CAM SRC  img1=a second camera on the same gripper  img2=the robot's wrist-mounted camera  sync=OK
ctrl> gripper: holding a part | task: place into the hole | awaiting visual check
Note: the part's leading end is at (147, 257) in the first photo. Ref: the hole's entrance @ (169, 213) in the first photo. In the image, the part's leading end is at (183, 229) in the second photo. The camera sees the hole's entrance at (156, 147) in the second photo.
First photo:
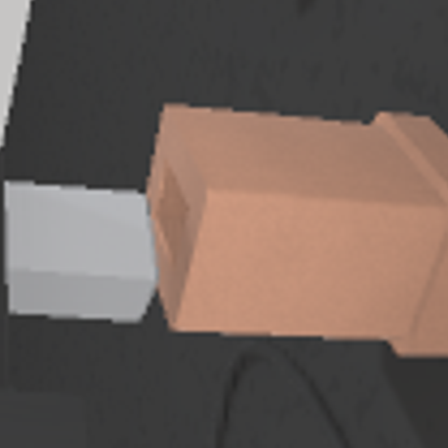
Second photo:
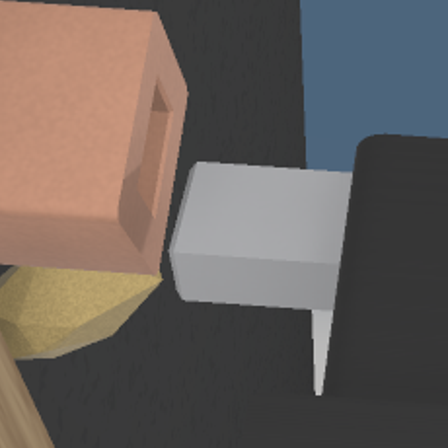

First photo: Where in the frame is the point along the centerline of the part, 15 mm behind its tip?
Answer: (26, 248)

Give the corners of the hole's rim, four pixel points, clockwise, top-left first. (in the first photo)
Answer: (165, 159), (187, 209), (173, 269), (153, 216)

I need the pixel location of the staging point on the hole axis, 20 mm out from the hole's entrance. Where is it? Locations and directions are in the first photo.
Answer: (19, 202)

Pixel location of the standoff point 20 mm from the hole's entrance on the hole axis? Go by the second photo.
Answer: (327, 160)

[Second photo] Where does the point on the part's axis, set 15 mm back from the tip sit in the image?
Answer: (316, 239)

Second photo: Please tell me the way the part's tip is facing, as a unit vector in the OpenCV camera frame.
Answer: [-1.00, -0.07, -0.01]

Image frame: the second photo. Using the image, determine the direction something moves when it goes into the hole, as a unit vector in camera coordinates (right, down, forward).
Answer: [-1.00, -0.07, 0.00]

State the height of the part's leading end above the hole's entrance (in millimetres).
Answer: 5 mm

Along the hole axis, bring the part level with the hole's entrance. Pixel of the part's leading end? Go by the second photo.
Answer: (140, 226)

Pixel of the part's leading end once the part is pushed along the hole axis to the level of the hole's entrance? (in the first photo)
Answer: (184, 259)

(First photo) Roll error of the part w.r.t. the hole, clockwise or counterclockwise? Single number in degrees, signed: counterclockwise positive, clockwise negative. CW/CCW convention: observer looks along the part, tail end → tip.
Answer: -20

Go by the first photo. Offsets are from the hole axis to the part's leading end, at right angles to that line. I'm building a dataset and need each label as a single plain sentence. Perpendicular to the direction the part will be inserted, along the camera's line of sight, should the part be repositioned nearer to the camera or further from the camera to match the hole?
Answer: It should be repositioned further from the camera.

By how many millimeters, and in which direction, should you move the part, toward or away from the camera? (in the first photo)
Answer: 8 mm away from the camera

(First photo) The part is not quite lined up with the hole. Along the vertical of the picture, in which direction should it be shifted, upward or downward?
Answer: Upward

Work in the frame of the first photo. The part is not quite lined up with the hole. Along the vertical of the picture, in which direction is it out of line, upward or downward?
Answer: Downward
